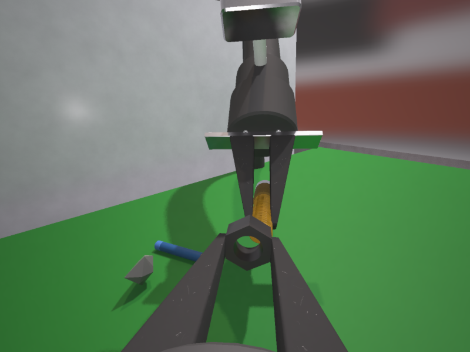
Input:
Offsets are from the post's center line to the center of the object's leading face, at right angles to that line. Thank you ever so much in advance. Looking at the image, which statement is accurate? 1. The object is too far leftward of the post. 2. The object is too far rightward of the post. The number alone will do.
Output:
1
